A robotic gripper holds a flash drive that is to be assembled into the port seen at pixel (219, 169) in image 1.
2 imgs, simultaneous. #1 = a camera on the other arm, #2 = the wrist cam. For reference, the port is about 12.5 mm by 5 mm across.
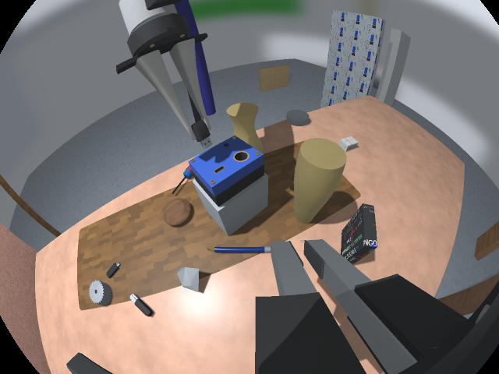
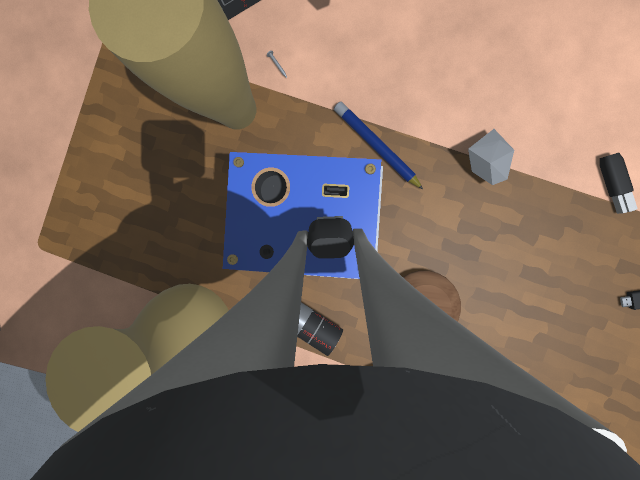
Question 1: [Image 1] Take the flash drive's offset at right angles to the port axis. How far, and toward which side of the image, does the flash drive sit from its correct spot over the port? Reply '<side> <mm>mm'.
left 6.0mm

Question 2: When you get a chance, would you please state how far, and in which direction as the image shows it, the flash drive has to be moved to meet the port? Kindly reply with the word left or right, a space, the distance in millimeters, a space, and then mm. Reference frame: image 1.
right 6.0 mm

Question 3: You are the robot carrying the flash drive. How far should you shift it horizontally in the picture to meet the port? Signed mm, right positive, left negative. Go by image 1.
+6.0 mm

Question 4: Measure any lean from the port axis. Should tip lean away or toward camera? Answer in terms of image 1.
away

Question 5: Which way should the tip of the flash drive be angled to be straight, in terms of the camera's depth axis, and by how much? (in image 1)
Away from the camera, 17°

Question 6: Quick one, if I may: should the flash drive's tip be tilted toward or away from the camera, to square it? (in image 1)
Away

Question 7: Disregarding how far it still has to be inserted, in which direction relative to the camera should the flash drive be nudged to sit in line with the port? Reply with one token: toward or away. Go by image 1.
toward

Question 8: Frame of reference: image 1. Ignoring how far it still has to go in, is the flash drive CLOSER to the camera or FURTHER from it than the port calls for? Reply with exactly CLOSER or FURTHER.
FURTHER

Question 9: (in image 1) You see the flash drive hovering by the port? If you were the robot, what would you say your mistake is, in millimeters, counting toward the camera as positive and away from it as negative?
-16.3 mm

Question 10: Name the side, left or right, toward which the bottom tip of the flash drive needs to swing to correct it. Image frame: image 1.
left

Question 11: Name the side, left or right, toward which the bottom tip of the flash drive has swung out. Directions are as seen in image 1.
right
